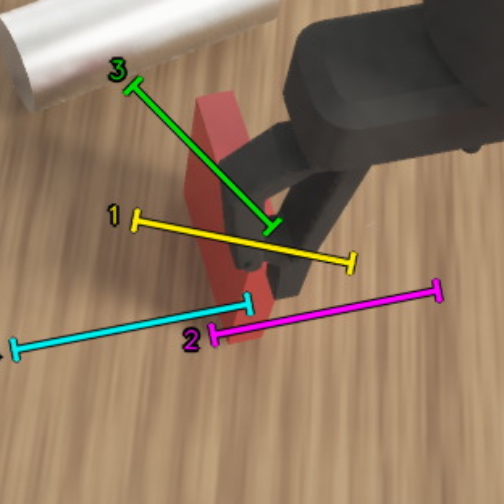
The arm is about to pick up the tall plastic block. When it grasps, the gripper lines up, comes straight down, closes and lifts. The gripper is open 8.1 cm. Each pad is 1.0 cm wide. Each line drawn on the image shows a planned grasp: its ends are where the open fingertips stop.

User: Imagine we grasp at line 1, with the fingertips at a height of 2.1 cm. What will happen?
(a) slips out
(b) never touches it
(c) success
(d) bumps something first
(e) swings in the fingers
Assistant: c
